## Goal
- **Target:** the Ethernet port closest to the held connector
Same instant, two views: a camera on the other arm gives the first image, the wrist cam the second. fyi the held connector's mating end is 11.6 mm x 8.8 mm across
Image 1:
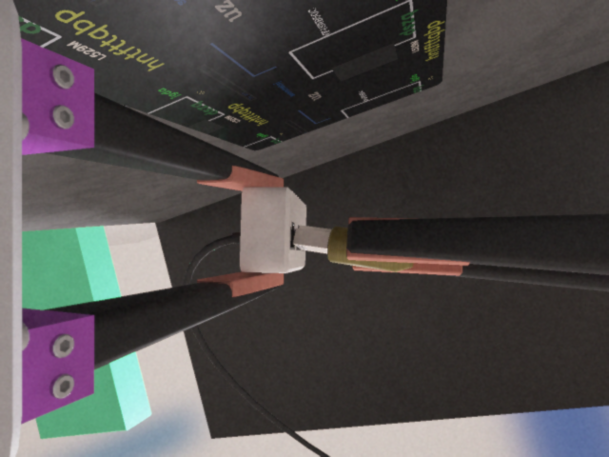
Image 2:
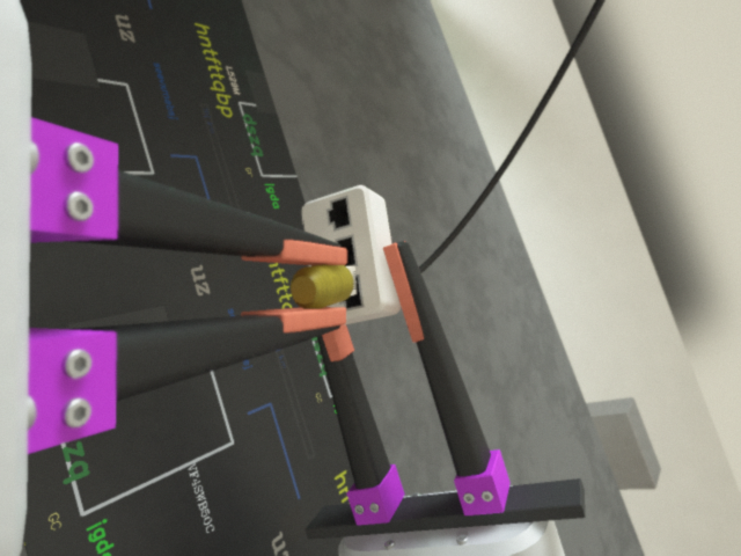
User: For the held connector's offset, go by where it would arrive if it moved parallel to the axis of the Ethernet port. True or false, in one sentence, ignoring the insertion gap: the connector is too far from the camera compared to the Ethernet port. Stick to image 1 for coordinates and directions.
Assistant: True, it is too far from the camera.
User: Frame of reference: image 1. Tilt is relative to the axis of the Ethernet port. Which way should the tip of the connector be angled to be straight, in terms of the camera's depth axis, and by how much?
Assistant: Toward the camera, 12°
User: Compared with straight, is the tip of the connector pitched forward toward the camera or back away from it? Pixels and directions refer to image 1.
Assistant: The tip is pitched back away from the camera.
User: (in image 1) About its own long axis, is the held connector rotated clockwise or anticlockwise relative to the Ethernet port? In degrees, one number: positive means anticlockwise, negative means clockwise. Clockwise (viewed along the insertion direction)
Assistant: -11
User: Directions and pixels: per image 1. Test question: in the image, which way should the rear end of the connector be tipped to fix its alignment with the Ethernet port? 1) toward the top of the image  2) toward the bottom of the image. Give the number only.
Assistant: 1
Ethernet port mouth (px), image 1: (292, 238)
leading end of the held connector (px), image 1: (298, 239)
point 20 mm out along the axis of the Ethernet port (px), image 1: (341, 239)
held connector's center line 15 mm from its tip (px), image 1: (332, 244)
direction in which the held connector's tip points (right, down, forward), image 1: [-0.93, -0.13, 0.33]
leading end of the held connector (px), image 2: (348, 280)
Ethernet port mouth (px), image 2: (352, 292)
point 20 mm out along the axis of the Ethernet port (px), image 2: (328, 288)
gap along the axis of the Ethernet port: 1.7 mm
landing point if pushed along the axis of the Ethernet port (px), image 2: (350, 280)
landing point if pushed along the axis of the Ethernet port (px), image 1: (294, 239)
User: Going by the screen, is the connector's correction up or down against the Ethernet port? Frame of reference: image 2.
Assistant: The correction is down on the screen.
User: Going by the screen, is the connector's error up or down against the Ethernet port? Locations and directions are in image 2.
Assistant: The error is up on the screen.
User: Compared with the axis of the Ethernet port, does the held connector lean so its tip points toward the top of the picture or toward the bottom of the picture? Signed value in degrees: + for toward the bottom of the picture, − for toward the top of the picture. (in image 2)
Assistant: -8
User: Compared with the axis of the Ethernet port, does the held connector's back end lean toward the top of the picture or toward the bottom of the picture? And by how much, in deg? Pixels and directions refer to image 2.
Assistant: down, 8 degrees
